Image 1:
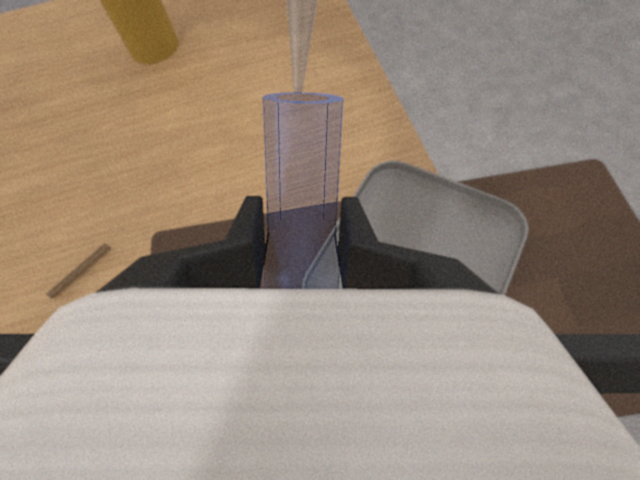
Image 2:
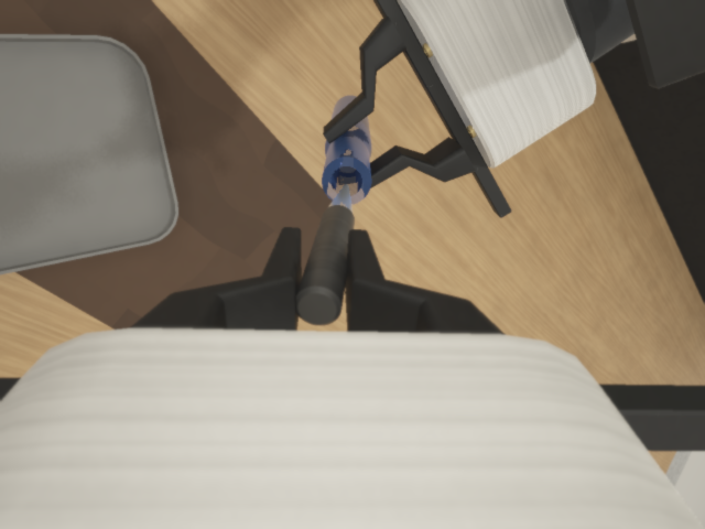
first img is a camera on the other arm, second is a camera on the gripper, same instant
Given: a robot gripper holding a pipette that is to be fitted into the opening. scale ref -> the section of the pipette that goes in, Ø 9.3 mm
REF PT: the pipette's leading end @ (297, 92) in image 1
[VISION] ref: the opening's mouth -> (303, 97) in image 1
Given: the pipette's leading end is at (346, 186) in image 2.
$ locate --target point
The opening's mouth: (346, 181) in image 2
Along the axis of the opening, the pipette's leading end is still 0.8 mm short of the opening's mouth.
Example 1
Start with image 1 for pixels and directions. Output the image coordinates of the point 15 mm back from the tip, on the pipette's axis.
(300, 14)
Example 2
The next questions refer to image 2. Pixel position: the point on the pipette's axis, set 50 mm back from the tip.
(330, 251)
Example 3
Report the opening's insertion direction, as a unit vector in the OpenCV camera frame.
[0.01, -0.50, 0.87]
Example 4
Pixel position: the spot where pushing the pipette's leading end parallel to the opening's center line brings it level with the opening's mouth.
(346, 185)
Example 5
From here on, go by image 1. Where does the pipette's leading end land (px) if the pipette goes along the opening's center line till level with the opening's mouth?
(297, 96)
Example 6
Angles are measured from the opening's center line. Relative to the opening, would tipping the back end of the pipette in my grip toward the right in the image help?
No
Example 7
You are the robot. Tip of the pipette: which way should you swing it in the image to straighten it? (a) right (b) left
a
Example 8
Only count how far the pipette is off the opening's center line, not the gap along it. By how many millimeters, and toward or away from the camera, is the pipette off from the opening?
1.0 mm away from the camera.
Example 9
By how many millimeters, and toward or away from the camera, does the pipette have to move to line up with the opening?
1.0 mm toward the camera.
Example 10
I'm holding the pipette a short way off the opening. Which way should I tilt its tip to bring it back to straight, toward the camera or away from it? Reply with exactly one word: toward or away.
away
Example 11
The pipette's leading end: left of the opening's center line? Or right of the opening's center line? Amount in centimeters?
left, 0.12 cm
